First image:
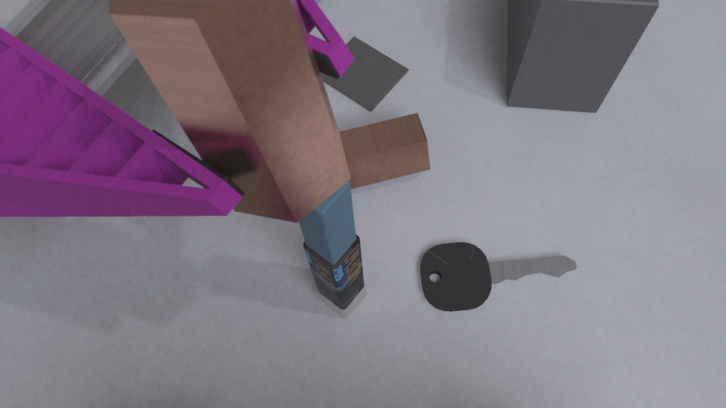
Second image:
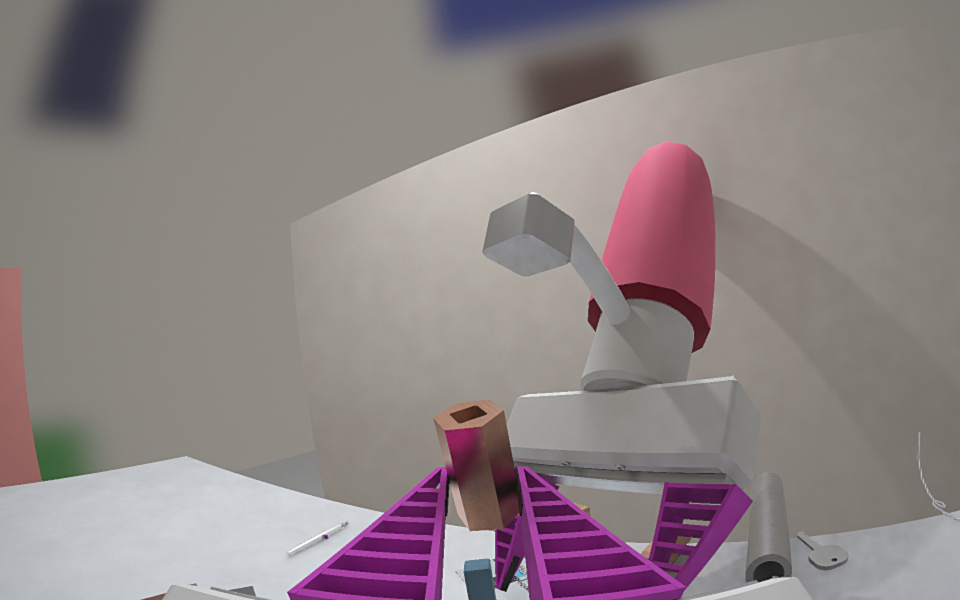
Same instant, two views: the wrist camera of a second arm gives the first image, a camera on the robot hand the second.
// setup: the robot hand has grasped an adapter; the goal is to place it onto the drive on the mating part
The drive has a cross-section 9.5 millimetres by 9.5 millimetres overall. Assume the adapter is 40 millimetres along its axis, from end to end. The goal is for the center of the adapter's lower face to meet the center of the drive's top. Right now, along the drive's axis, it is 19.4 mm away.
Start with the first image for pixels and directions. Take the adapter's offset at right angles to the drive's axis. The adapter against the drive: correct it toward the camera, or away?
away
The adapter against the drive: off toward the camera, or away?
toward the camera
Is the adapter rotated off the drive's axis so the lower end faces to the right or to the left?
right
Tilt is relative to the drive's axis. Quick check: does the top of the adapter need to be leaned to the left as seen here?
No.
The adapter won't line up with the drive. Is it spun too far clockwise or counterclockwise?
It's spun 21.0° too far counterclockwise.
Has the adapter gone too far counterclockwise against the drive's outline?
Yes
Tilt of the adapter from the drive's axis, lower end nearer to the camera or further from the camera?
nearer
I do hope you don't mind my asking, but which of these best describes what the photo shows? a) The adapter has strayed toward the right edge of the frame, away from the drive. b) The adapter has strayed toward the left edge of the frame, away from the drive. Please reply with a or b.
b
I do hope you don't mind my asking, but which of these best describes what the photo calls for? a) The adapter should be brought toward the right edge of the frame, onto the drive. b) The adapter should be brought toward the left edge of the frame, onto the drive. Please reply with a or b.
a
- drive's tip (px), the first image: [318, 185]
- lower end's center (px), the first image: [289, 170]
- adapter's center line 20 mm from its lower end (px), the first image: [249, 85]
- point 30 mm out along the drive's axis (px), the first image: [300, 101]
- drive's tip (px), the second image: [476, 564]
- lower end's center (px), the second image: [489, 513]
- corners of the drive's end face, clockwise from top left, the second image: [465, 560], [488, 558], [488, 568], [464, 571]
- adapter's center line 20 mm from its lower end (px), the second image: [479, 466]
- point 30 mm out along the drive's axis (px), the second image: [465, 489]
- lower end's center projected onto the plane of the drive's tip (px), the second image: [496, 560]
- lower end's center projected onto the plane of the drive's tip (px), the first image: [302, 215]
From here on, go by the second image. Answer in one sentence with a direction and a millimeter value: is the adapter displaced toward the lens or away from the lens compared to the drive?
It is displaced 1.4 mm away from the lens.
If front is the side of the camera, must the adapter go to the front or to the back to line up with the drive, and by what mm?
To the front, 1.4 mm.
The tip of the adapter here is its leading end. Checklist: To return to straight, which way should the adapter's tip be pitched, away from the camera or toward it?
The tip should be pitched 14.1° toward the camera.
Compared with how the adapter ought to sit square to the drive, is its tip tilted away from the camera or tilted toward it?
Away from the camera
